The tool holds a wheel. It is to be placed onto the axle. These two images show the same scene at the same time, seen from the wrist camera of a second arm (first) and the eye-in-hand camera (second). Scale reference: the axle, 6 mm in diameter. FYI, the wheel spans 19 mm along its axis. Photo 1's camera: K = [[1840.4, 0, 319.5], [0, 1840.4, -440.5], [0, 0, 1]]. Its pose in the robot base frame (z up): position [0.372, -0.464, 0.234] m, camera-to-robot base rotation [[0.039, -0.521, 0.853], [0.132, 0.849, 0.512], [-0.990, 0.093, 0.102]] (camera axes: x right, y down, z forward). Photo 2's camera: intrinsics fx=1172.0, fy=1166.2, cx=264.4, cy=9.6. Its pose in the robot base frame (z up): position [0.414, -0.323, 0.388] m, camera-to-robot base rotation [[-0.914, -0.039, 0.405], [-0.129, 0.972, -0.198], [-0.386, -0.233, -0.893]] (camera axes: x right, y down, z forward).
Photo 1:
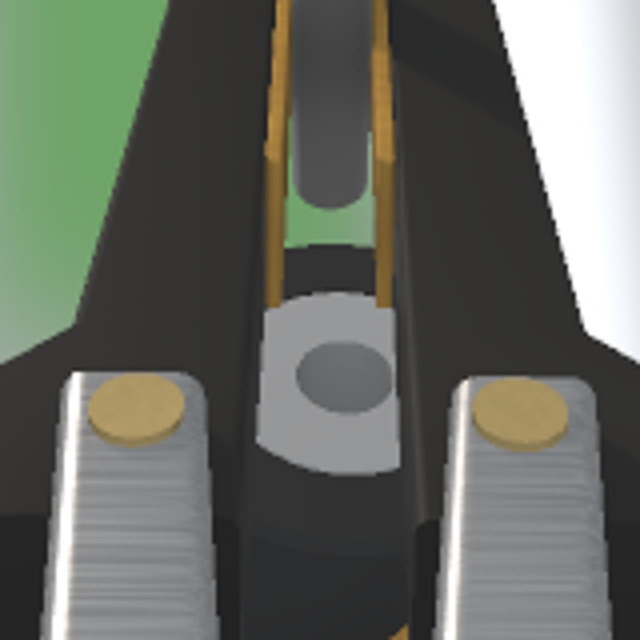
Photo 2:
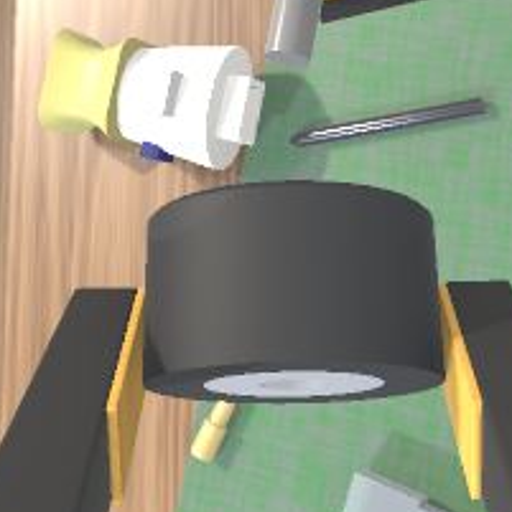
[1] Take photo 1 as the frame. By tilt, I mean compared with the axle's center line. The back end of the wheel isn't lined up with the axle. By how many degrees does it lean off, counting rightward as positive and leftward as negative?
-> -2°
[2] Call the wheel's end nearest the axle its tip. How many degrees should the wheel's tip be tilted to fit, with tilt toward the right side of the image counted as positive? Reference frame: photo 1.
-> -2°
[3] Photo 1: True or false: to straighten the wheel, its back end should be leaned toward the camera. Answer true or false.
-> false
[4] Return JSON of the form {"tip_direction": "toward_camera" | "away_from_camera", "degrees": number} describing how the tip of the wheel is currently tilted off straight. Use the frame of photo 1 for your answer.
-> {"tip_direction": "away_from_camera", "degrees": 13}
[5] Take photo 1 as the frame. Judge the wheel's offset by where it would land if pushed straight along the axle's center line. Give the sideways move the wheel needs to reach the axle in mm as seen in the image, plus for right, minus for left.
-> -1 mm
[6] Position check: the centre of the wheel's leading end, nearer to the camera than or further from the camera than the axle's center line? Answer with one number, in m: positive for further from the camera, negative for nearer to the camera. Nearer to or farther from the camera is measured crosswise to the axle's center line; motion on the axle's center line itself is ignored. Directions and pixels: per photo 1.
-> -0.004
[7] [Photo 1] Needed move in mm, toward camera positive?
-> -4 mm
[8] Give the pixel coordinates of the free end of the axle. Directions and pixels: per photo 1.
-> (330, 178)
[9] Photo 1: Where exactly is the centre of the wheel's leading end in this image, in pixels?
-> (345, 376)
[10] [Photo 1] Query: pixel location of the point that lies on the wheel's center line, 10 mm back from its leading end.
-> (339, 470)
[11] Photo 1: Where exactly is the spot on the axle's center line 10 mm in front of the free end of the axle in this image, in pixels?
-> (329, 261)
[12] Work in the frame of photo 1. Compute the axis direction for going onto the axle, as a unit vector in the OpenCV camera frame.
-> [0.00, -0.85, -0.52]
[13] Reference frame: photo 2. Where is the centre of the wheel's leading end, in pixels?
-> (289, 220)
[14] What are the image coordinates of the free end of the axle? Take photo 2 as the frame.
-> (287, 59)
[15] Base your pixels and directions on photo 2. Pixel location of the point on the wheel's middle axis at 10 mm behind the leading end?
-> (291, 303)
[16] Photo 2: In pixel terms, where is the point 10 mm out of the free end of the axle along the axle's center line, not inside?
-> (273, 134)
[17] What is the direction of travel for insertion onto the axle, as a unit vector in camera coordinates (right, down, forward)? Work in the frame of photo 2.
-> [0.18, -0.93, 0.32]
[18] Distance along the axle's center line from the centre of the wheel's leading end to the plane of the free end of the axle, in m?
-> 0.020 m
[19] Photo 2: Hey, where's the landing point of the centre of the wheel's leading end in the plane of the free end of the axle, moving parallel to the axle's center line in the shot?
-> (317, 64)
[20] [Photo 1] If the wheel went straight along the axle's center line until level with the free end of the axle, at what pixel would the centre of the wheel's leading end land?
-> (347, 215)
